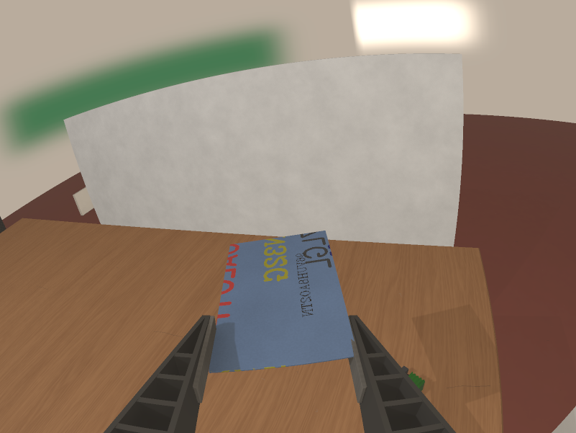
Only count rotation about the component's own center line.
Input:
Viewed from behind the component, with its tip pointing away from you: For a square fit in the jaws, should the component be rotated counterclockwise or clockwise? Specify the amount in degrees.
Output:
Clockwise, 9°
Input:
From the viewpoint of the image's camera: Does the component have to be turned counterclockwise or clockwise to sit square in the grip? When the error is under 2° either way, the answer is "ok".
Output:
Clockwise
